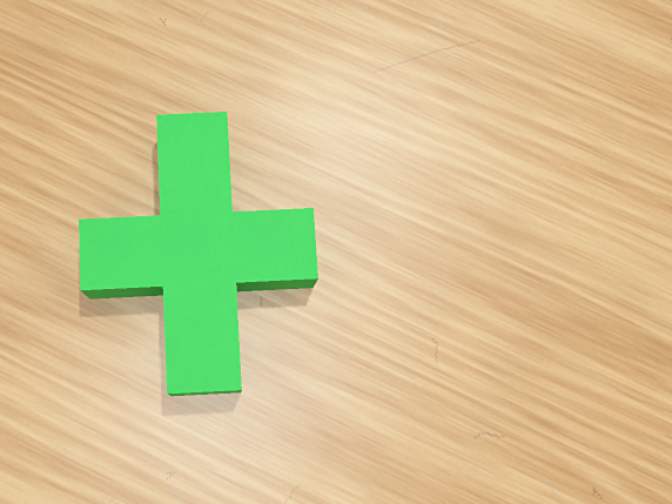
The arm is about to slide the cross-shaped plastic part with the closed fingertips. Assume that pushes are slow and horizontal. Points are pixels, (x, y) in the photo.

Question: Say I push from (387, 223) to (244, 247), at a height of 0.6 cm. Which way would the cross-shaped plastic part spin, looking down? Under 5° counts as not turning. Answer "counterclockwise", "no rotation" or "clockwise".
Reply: no rotation
